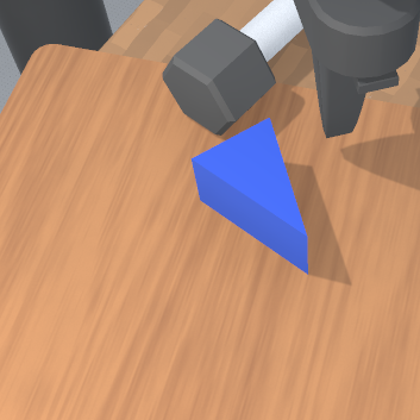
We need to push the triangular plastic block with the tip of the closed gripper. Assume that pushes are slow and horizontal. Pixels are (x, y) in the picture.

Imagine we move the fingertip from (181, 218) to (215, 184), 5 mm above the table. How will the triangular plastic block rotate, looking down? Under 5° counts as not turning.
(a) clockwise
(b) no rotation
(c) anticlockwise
a
